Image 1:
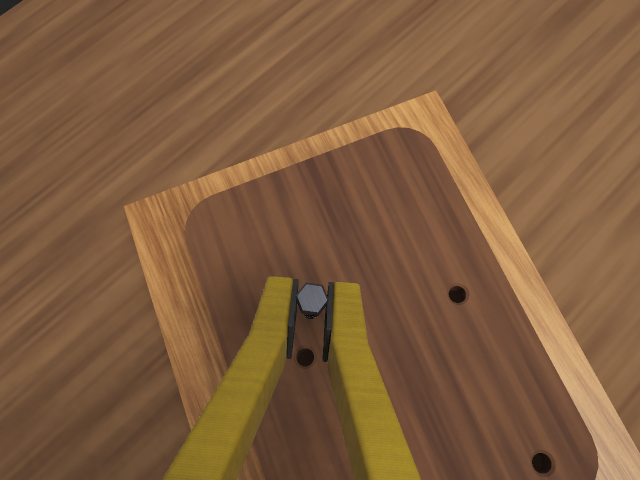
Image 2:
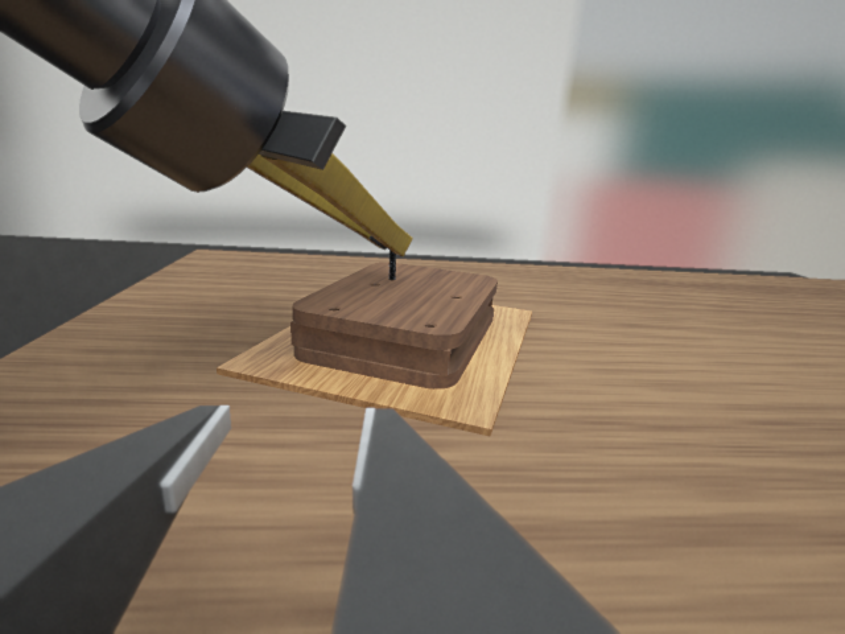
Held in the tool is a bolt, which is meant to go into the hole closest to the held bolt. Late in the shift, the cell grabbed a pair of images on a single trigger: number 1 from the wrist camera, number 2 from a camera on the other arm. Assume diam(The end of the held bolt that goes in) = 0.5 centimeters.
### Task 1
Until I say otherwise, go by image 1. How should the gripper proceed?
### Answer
Tilt the bolt's top 3° left and 5° toward the top of the picture, pivoting on its leading end. Move the bolt 2 mm left and 14 mm toward the bottom of the picture. Then push it straight in.
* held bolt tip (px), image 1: (311, 311)
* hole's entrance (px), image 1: (304, 357)
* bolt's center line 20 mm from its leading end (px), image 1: (311, 304)
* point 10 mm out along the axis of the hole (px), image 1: (303, 353)
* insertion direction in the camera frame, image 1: [0.03, 0.32, 0.95]
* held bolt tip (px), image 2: (392, 279)
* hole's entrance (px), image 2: (374, 284)
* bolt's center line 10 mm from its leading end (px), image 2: (392, 264)
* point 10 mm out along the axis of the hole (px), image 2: (375, 269)
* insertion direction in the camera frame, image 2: [-0.06, 0.94, 0.33]
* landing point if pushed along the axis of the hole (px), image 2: (392, 281)
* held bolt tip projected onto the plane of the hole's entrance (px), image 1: (311, 312)

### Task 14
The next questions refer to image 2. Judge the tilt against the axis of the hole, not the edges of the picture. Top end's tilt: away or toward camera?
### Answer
toward

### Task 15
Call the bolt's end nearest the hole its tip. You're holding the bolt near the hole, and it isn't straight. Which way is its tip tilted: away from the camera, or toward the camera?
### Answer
away

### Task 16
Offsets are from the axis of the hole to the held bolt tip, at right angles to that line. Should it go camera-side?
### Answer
Yes.
